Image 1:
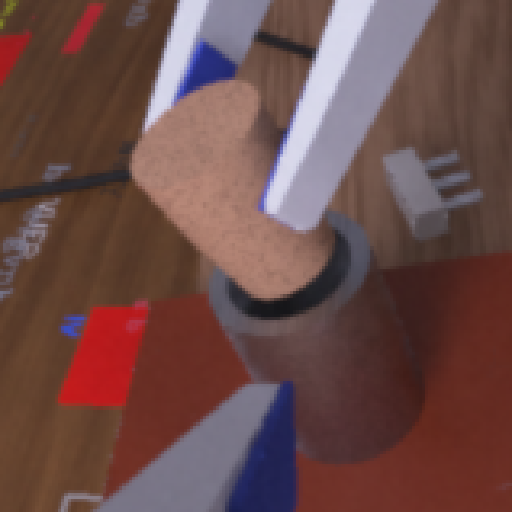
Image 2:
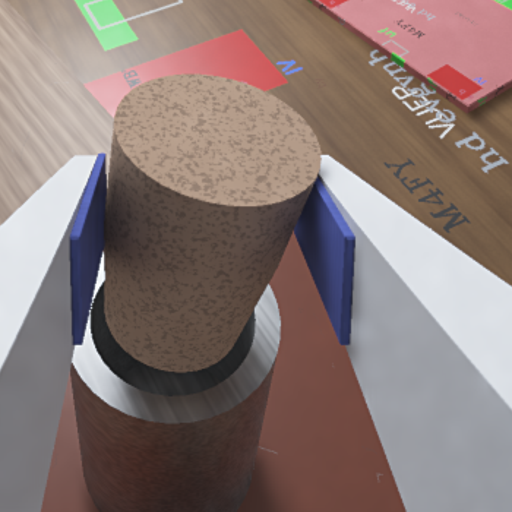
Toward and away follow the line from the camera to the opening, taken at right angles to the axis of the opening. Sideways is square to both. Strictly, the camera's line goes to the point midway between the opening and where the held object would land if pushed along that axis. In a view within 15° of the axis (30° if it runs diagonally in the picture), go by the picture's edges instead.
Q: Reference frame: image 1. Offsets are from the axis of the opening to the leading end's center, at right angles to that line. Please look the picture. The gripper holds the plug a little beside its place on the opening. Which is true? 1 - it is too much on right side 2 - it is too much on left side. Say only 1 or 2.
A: 1
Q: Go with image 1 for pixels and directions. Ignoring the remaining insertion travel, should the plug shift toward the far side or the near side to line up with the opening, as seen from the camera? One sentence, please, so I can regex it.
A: It should shift toward the near side.
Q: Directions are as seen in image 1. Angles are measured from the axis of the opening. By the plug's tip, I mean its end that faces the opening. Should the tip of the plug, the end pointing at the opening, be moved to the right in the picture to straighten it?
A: No
